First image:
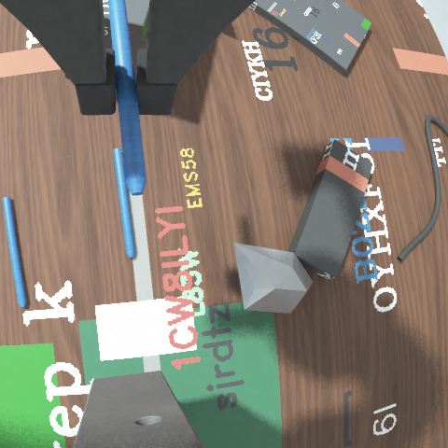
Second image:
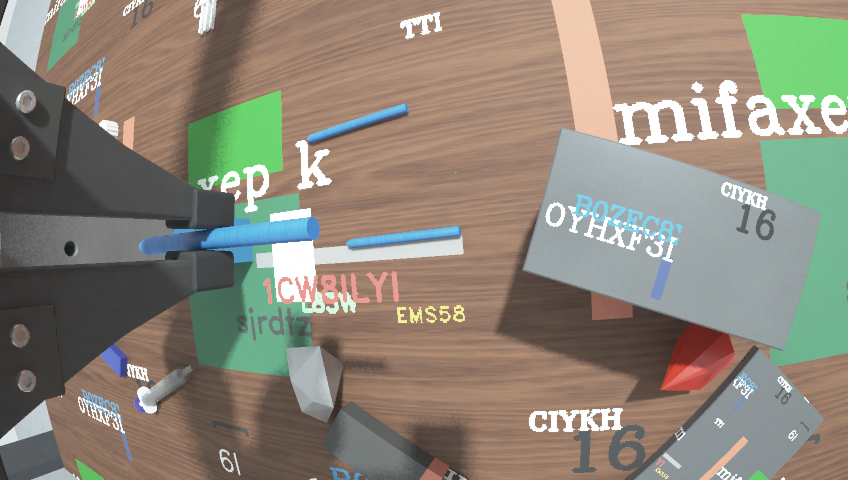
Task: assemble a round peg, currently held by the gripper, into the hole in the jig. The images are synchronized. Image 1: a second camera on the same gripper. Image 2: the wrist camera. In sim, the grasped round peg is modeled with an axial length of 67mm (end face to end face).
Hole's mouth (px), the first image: (148, 420)
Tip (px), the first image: (137, 193)
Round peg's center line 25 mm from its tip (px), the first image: (127, 103)
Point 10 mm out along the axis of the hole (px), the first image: (143, 380)
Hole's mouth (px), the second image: (70, 248)
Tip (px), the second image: (142, 247)
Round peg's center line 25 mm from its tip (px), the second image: (190, 241)
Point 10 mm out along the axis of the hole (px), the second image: (80, 246)
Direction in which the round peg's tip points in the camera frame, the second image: [-0.95, 0.07, 0.32]
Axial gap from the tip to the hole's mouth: 54.1 mm
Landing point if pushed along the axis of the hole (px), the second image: (77, 260)
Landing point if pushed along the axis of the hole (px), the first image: (166, 413)
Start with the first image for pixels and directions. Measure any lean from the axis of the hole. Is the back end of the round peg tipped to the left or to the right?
right
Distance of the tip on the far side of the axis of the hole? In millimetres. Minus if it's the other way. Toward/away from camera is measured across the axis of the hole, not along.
3.2
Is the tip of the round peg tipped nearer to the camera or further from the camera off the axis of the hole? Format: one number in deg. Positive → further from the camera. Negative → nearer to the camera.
-1
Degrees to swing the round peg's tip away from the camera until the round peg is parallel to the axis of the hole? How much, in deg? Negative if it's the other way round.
1
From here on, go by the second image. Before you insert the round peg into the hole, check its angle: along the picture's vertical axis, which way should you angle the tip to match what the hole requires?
Down
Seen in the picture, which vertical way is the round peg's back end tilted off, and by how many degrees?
Down, 2°
